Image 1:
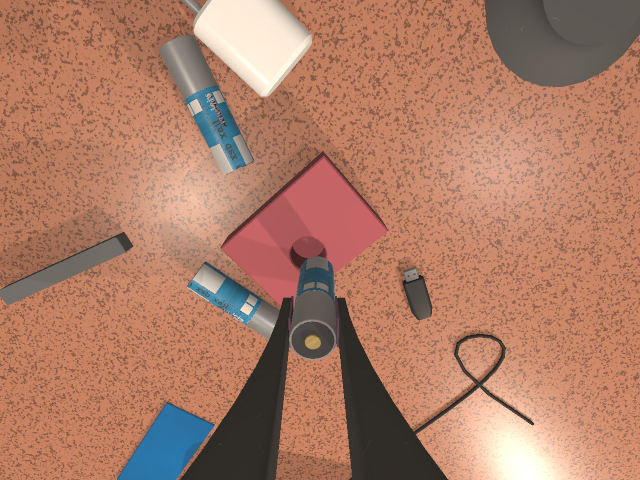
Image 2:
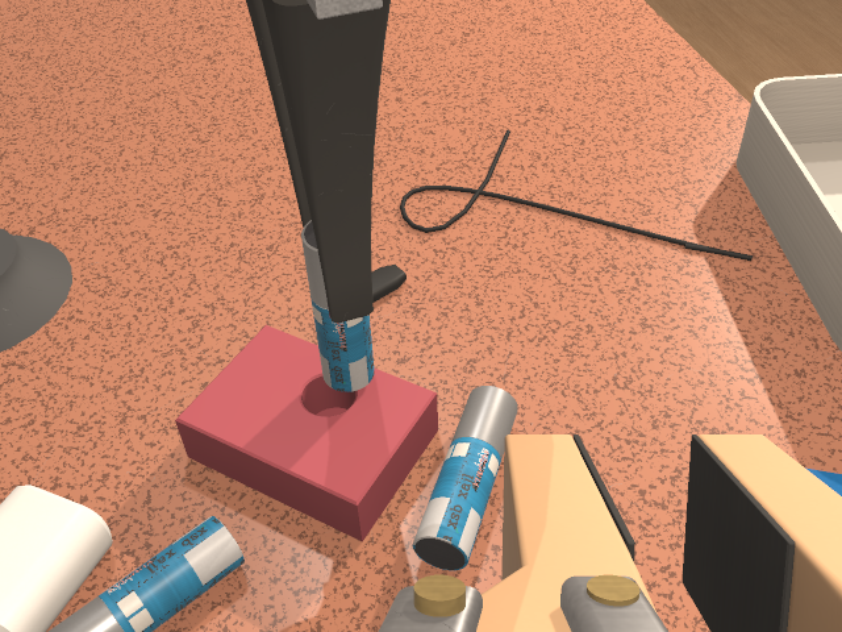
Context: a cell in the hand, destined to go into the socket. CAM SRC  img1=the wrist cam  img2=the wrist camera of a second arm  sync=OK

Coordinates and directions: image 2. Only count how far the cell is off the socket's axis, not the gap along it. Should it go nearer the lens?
Yes

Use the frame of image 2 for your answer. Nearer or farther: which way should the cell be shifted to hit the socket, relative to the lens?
Nearer

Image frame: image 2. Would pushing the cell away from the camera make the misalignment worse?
Yes

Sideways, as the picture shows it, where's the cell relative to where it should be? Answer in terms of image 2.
Too far right
